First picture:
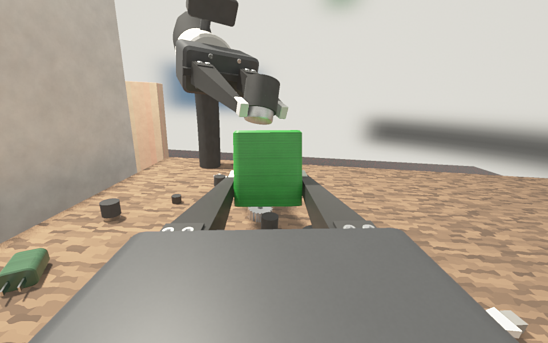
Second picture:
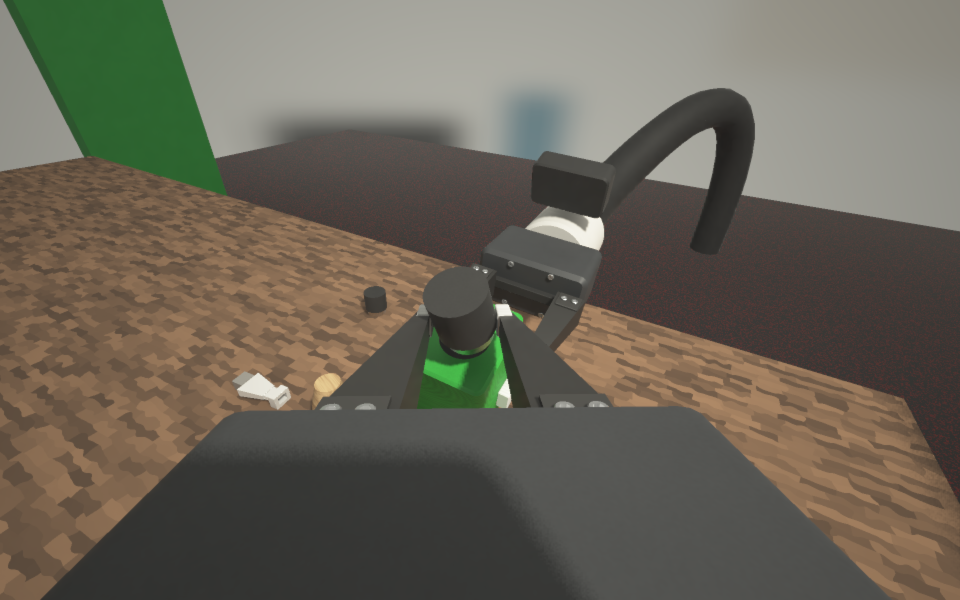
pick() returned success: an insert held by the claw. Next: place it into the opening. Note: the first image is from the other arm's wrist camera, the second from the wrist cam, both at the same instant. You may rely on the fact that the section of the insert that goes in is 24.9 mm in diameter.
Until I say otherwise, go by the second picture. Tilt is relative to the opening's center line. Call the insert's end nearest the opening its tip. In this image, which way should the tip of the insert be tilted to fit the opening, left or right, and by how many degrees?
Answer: Left, 9 degrees
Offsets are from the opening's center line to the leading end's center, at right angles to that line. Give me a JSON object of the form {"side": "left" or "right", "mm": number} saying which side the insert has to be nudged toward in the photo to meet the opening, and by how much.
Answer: {"side": "left", "mm": 2.8}
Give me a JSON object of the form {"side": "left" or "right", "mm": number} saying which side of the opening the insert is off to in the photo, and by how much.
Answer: {"side": "right", "mm": 2.8}
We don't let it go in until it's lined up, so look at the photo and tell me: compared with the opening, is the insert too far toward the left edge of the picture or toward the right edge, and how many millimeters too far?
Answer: Toward the right edge, 2.8 mm
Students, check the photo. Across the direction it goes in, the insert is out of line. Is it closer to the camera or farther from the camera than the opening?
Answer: Closer
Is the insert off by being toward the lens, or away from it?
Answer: Toward the lens, 7.5 mm.
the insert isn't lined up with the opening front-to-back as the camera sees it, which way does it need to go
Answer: back, away from the camera
